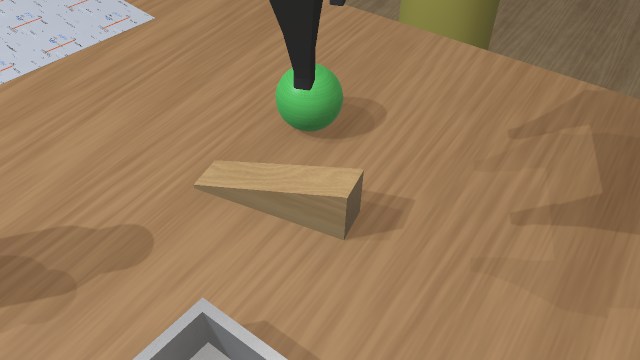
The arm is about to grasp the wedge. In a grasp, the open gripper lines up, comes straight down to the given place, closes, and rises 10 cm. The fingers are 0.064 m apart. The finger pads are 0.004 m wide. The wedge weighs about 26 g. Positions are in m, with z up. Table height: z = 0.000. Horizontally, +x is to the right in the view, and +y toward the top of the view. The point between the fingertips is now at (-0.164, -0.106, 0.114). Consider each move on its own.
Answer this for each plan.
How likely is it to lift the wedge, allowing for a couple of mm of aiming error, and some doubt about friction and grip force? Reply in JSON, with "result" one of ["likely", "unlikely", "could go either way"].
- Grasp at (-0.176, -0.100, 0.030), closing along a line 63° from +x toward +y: {"result": "unlikely"}
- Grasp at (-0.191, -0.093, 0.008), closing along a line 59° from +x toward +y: {"result": "likely"}
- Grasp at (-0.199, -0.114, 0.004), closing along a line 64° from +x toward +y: {"result": "could go either way"}
